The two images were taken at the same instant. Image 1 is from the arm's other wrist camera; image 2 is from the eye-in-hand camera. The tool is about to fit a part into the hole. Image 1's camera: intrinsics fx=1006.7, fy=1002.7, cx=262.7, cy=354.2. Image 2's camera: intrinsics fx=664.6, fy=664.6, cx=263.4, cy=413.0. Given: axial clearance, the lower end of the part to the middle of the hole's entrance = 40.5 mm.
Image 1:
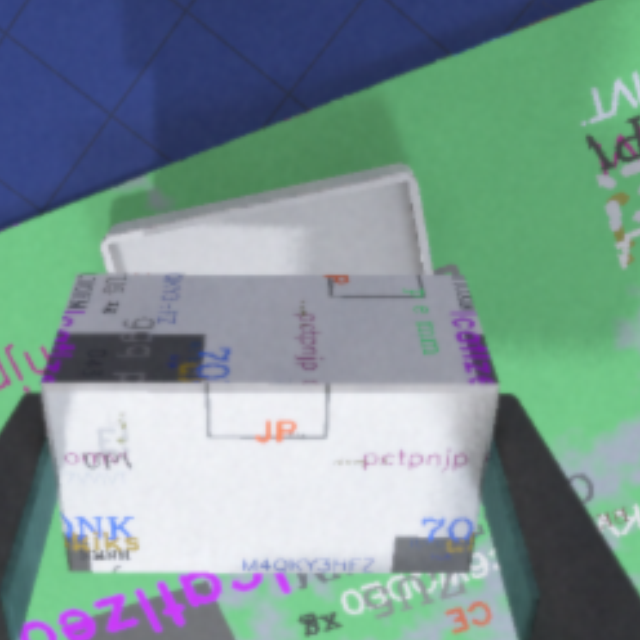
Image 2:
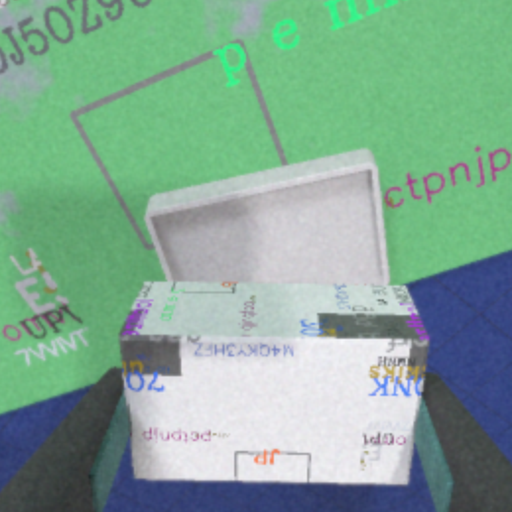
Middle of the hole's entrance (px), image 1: [274, 297]
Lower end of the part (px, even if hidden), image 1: [269, 363]
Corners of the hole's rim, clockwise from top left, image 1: [107, 244], [408, 180], [437, 349], [153, 403]
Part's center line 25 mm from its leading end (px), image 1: [269, 466]
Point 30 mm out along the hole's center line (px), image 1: [269, 353]
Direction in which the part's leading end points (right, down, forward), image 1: [0.01, -0.55, 0.83]
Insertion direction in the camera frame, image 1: [0.04, -0.37, 0.93]
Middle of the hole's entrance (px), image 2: [271, 251]
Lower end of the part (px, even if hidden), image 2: [273, 349]
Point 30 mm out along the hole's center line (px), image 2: [274, 315]
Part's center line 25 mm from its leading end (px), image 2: [272, 404]
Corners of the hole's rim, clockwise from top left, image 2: [149, 216], [371, 169], [384, 284], [188, 321]
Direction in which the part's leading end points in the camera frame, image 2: [0.02, -0.52, 0.85]
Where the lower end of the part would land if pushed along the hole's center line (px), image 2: [270, 259]
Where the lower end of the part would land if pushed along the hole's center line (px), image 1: [277, 285]
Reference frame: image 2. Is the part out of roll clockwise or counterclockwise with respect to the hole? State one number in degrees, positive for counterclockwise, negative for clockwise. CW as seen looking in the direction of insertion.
-13
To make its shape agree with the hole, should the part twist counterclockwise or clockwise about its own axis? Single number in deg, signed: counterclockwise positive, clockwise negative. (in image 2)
13
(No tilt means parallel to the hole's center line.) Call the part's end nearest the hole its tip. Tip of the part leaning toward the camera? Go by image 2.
No
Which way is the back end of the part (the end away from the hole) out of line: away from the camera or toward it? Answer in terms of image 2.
Toward it
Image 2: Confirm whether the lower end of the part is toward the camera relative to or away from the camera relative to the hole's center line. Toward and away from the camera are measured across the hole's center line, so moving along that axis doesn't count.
Away
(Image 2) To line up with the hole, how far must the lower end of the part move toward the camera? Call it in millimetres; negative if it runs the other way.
2
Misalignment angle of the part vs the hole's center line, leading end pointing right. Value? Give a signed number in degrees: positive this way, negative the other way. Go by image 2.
1
